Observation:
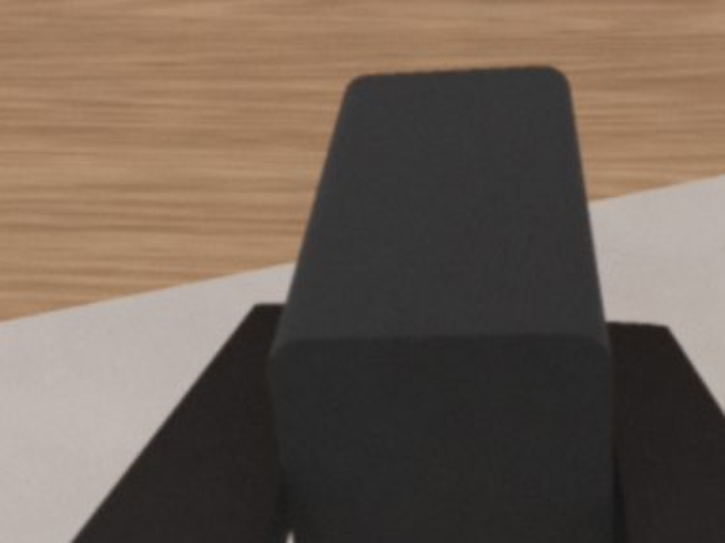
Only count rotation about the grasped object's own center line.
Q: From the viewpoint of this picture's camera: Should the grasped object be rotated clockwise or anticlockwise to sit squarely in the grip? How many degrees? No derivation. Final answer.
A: 5° clockwise
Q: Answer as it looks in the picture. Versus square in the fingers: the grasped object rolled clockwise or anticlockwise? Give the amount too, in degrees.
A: 5° anticlockwise
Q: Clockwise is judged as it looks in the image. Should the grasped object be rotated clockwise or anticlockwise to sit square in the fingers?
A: clockwise
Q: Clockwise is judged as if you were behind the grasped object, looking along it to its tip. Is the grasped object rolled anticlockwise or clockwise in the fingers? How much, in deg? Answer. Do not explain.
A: 5° anticlockwise
